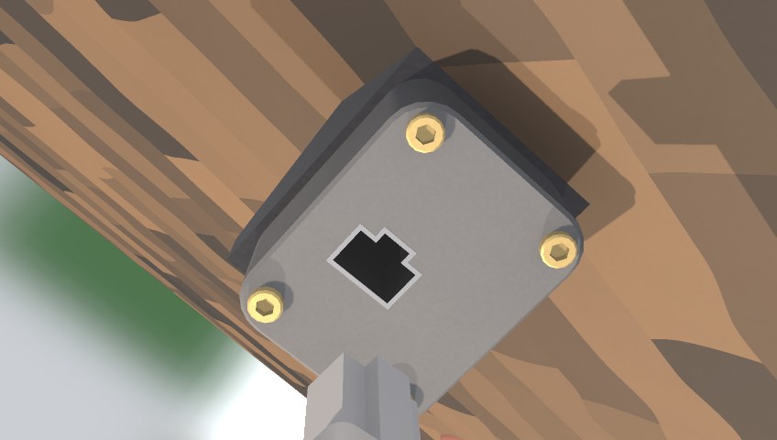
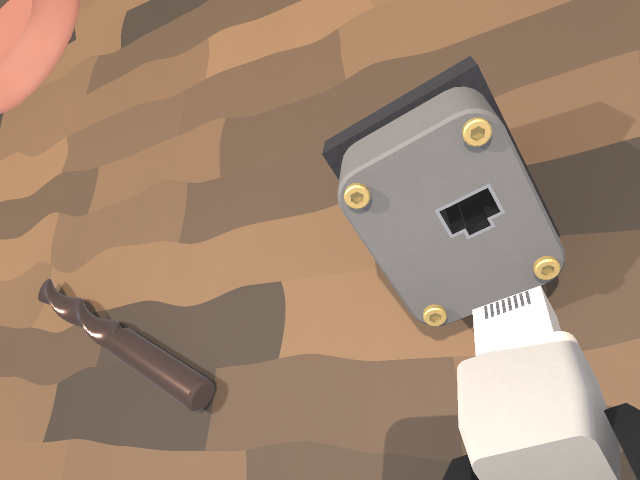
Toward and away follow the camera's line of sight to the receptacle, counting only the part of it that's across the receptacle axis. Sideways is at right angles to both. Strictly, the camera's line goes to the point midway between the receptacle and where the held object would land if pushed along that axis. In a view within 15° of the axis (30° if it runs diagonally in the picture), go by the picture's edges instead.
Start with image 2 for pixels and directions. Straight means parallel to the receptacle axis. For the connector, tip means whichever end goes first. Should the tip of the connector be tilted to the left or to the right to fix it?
The tip should be tilted to the left.
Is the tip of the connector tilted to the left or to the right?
The tip is tilted to the right.
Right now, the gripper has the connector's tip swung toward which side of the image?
Right
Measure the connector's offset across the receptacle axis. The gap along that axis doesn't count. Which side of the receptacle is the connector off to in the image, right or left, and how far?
Right, 1.3 mm
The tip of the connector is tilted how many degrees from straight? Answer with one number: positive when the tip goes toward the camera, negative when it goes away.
-3.3°
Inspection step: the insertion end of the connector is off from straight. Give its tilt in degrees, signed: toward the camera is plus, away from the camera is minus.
-3.3°
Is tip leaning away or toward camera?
away
